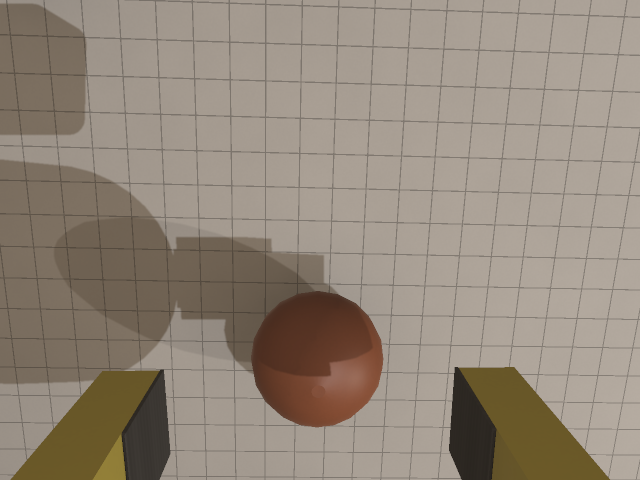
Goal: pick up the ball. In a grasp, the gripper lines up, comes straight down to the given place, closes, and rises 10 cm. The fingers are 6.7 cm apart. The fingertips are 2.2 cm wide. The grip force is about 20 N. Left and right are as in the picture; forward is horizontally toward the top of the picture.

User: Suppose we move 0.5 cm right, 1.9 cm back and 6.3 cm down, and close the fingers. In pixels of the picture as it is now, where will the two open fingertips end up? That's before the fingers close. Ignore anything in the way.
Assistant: (232, 361) and (412, 359)

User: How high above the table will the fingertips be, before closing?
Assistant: 2.8 cm

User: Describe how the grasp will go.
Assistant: It's held firmly, and lifts cleanly.
